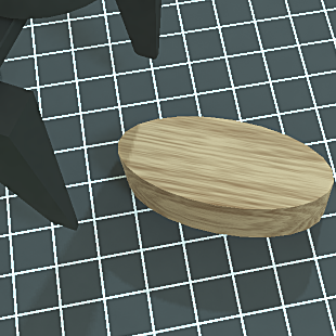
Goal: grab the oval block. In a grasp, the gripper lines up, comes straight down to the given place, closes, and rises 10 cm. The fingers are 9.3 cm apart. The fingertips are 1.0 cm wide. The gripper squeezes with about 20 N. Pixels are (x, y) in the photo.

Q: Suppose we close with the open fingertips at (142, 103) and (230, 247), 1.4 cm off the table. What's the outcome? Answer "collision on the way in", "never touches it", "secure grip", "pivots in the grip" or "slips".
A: secure grip
